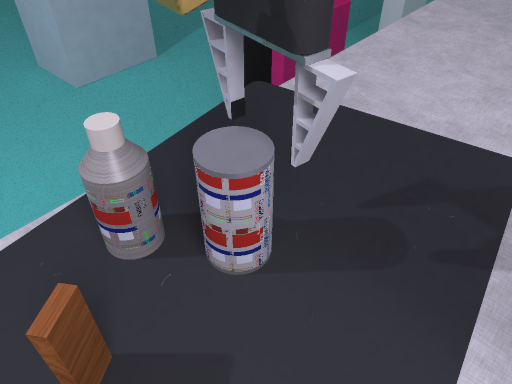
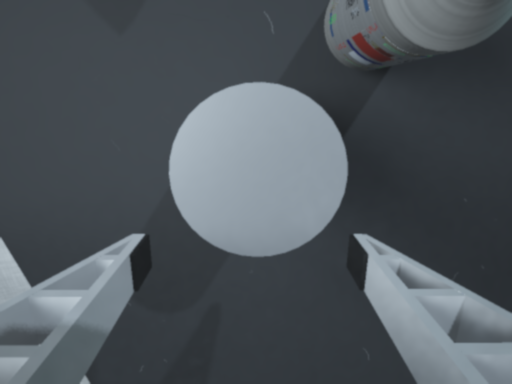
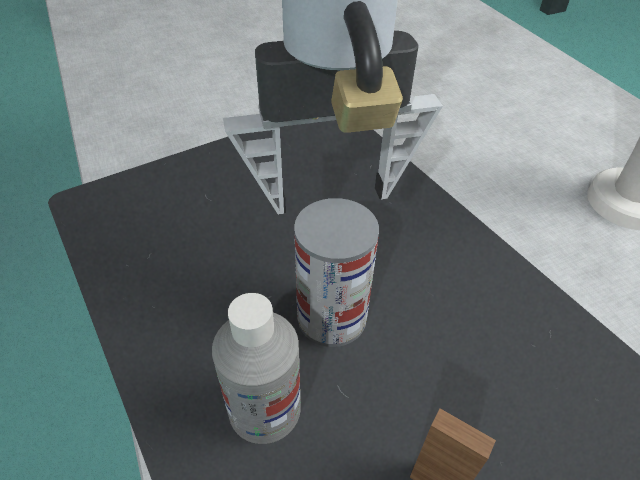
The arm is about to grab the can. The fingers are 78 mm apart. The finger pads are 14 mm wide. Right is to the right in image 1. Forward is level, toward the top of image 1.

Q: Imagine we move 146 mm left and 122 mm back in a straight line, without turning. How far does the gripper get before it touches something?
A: All the way
